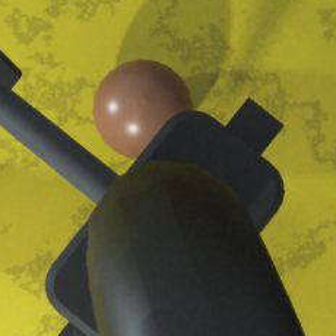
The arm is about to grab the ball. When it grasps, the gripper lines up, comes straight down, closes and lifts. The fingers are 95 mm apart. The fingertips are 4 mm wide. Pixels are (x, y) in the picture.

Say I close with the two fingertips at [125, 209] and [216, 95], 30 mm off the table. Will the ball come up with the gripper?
No.
